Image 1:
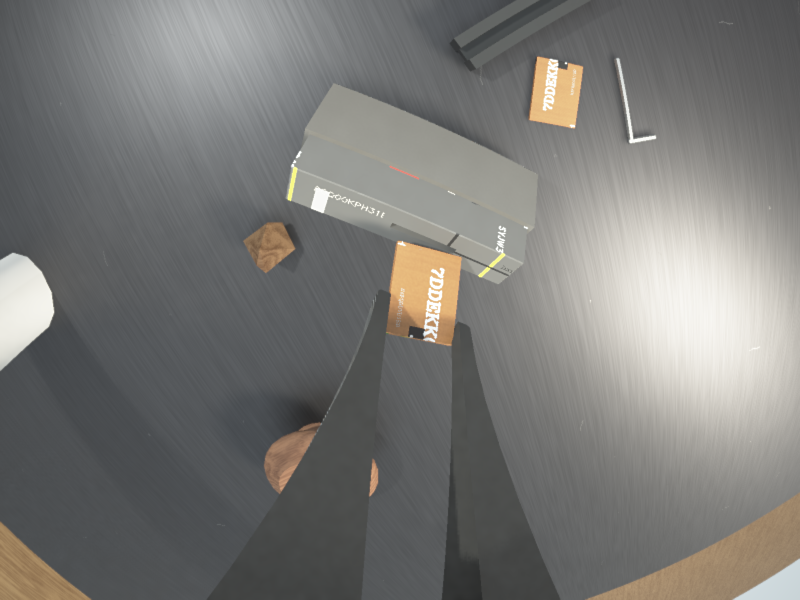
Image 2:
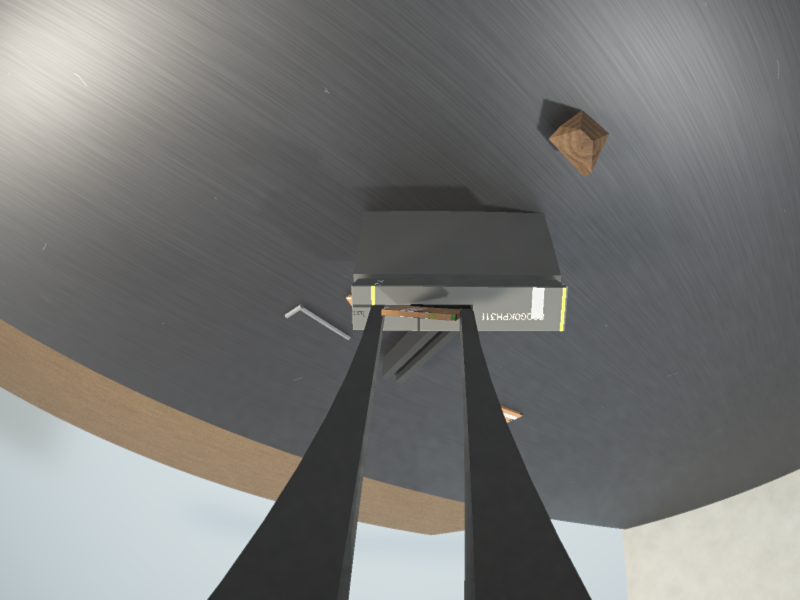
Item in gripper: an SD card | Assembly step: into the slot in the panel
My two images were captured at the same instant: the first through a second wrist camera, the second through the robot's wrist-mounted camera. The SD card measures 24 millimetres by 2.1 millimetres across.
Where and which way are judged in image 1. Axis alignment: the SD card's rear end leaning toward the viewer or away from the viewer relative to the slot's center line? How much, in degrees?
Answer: away, 13°
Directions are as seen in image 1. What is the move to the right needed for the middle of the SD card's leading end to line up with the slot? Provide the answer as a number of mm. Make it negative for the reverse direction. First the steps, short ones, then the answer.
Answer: Leading end at (429, 249), slot at (423, 238)
Gap along the axis ≈ 3.6 mm
Pushed straight in, it lands at (431, 241)
Its miss has a component of 8.8 px to the right
Scale that way ≈ 2.83 px/mm
Offset = 8.8 / 2.83 = 3.1 mm
So: -3.1
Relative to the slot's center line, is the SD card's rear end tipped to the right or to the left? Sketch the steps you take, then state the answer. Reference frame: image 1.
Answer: Leading end at (429, 249)
30 mm back along its center line: (419, 333)
If it were straight, that would be at (410, 325)
The difference has a component of 11.1 px to the right
At about 3.09 px/mm, that's 11.1 / 3.09 = 3.6 mm
Its rear end leans asin(3.6 / 30) = 7° that way, so its leading end points to the left
So: right
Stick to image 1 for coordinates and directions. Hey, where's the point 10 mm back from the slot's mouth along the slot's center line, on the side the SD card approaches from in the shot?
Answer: (417, 261)
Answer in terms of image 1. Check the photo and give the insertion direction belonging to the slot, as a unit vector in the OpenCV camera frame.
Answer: [0.23, -0.85, 0.46]
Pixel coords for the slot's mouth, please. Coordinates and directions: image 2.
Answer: (441, 307)
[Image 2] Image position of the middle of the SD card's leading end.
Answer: (433, 310)
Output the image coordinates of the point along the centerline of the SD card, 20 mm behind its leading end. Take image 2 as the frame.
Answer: (424, 313)
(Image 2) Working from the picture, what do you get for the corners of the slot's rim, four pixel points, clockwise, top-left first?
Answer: (410, 304), (473, 304), (472, 311), (410, 311)
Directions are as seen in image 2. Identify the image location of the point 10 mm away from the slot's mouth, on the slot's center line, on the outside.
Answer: (442, 314)
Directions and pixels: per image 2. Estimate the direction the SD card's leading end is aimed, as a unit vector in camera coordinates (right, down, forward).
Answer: [0.23, -0.02, 0.97]
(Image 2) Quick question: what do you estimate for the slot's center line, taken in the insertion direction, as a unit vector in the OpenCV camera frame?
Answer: [0.06, -0.21, 0.98]
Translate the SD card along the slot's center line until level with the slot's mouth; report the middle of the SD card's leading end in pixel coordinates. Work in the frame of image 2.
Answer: (433, 308)
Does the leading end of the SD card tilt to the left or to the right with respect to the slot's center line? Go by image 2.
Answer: right
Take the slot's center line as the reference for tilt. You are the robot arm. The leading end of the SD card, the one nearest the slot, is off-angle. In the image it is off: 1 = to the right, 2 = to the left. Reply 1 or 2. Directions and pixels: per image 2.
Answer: 1
